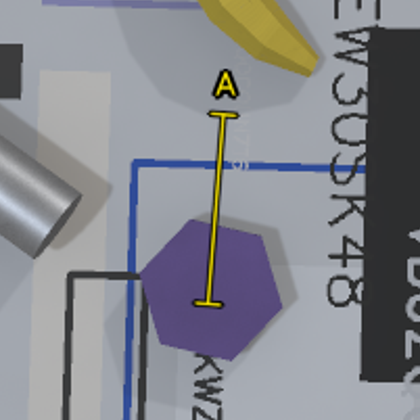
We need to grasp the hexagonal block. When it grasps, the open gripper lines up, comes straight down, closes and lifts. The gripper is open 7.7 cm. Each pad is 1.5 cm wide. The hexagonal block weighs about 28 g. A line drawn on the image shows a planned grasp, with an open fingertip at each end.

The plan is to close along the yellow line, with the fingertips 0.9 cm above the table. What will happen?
A finger hits the hexagonal block on the way in.
